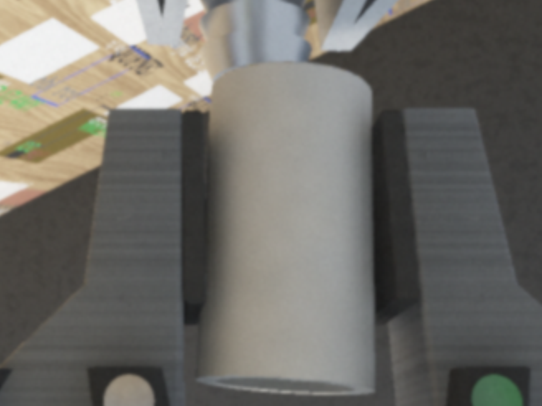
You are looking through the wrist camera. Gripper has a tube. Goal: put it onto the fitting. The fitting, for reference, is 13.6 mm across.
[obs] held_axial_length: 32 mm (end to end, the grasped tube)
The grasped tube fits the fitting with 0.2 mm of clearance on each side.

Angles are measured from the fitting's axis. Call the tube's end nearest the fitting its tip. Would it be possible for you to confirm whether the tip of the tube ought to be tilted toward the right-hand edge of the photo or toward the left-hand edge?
It ought to be tilted toward the left-hand edge.
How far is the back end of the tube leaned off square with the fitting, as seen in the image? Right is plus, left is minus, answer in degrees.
-4°
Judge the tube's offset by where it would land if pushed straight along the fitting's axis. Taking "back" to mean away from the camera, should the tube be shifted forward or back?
back
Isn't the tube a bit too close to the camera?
Yes
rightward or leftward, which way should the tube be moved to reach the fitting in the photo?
leftward
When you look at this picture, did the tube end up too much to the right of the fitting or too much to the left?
right
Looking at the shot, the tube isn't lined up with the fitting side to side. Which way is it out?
Right
